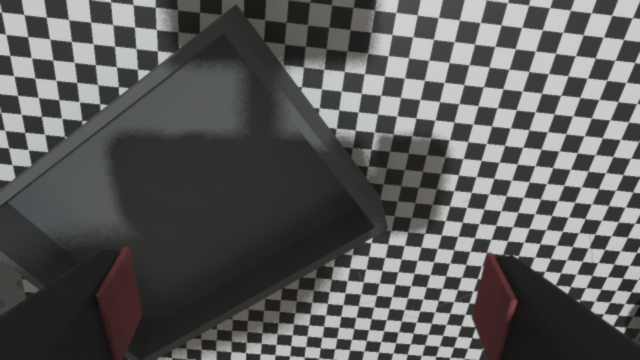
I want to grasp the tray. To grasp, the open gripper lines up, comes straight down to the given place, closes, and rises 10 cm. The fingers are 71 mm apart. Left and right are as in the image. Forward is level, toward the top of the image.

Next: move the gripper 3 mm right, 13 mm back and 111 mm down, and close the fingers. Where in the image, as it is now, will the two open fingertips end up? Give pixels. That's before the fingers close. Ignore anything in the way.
(234, 131) and (402, 135)

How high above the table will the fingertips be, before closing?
12 mm

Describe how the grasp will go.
It's held firmly, and lifts cleanly.

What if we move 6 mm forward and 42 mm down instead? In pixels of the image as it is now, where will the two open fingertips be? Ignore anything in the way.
(182, 165) and (437, 170)

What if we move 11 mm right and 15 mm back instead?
(197, 333) and (515, 337)

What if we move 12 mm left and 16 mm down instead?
(107, 235) and (407, 240)

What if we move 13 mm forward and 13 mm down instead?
(145, 192) and (470, 198)

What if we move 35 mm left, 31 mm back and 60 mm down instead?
(106, 236) and (311, 240)
